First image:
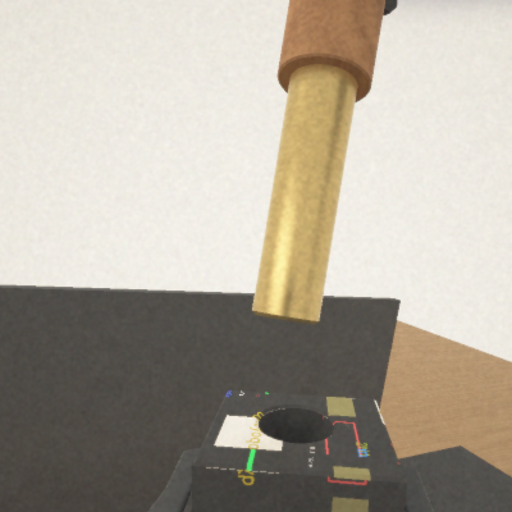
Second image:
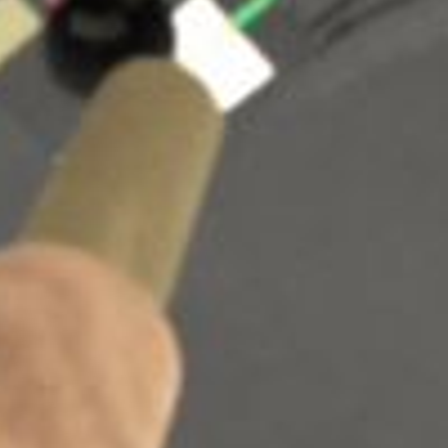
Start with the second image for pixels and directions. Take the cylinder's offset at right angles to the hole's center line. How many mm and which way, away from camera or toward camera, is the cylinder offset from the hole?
1.7 mm away from the camera.

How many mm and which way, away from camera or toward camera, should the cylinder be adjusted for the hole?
1.7 mm toward the camera.

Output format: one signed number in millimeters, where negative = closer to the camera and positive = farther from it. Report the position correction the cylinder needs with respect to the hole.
-1.7

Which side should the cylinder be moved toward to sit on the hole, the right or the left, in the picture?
left

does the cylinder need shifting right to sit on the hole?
no

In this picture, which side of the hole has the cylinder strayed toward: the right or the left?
It has strayed toward the right.

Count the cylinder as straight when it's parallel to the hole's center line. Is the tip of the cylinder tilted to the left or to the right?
The tip is tilted to the right.
